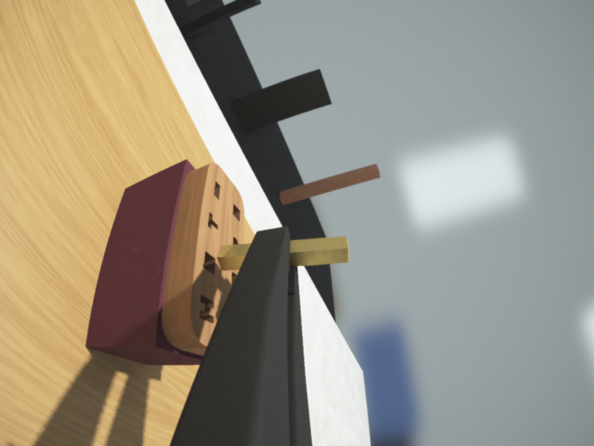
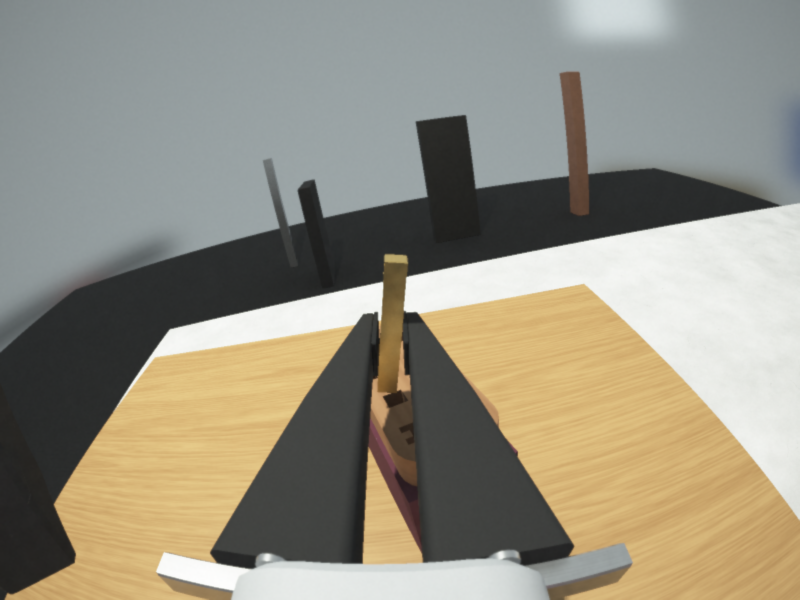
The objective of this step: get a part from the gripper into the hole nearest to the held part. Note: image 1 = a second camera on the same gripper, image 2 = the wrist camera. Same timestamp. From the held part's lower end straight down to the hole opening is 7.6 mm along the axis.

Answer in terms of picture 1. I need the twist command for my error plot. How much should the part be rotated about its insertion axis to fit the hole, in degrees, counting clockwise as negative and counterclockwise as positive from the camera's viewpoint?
20°
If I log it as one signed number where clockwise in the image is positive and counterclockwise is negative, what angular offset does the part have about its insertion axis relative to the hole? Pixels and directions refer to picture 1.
20°
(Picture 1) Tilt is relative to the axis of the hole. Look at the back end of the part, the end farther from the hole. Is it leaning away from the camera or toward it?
Away
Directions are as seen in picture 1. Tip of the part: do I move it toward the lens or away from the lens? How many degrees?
Away from the lens, 9°
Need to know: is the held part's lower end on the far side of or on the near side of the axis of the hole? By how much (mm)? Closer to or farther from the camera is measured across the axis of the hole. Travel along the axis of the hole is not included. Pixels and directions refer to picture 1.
2 mm to the near side
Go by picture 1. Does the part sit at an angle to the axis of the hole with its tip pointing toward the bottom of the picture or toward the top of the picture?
up
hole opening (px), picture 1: (209, 263)
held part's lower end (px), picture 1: (220, 258)
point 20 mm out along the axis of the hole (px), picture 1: (247, 253)
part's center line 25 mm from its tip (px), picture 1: (275, 254)
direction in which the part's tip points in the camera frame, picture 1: [-0.99, 0.08, 0.07]
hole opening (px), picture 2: (395, 398)
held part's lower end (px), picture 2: (387, 387)
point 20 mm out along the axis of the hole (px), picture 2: (386, 361)
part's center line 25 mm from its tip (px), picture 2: (390, 335)
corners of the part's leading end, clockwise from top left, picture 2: (377, 381), (396, 382), (396, 393), (377, 392)
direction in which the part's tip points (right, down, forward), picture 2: [-0.07, 0.91, 0.42]
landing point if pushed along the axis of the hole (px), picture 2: (390, 400)
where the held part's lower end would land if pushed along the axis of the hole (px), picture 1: (207, 261)
